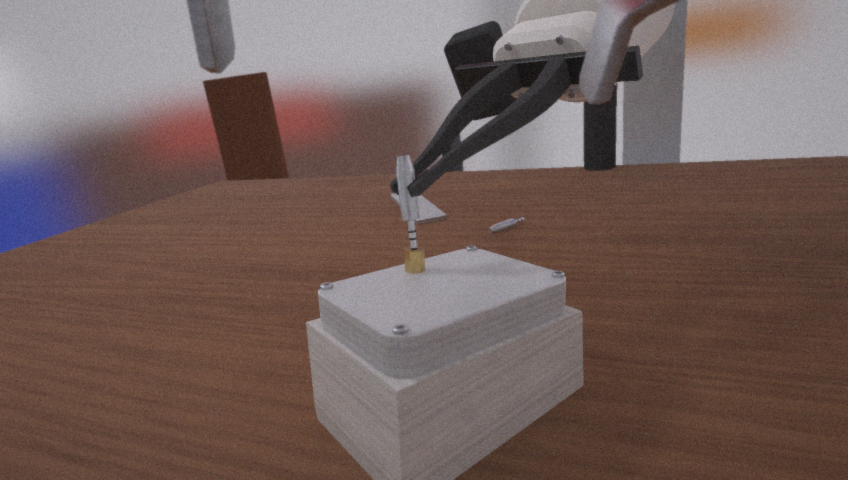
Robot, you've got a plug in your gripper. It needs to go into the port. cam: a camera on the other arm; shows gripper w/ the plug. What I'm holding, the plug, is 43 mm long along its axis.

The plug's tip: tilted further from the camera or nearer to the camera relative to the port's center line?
Nearer
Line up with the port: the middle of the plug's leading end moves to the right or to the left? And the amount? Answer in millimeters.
0 mm
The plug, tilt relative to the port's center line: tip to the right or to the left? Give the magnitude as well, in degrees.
Right, 4.1 degrees
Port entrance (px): (414, 248)
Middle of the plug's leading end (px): (414, 248)
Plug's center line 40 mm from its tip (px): (404, 163)
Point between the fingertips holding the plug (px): (402, 191)
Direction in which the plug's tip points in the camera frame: [0.11, 0.98, 0.18]
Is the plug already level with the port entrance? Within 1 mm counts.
Yes
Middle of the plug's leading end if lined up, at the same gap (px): (414, 248)
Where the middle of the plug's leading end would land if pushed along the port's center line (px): (414, 248)
